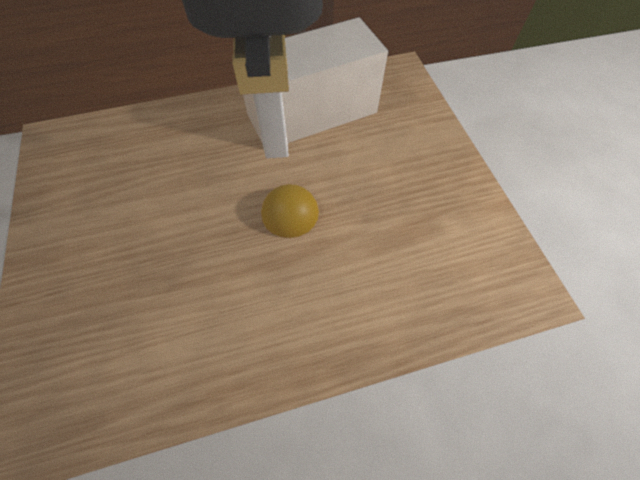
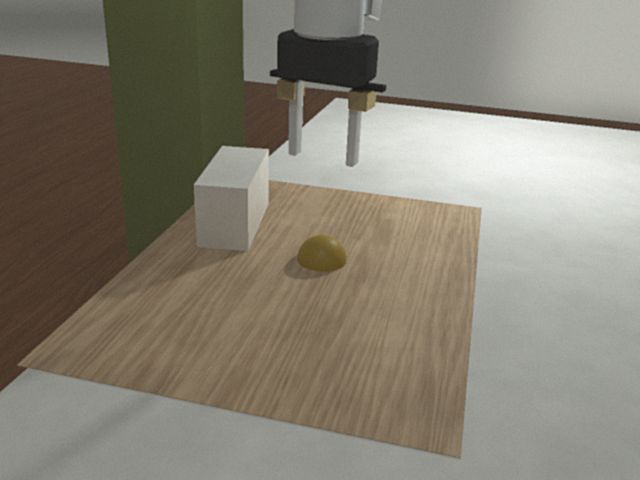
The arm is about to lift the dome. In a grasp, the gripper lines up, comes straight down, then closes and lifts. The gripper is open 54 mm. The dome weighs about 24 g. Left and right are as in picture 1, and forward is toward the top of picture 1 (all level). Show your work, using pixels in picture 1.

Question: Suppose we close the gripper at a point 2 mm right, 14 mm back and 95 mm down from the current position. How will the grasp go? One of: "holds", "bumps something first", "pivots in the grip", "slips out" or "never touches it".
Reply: Open fingertips: [287, 187] and [290, 239]
Their height above the table: 18 mm
Way in: a finger hits the dome at [288, 184].
Answer: bumps something first
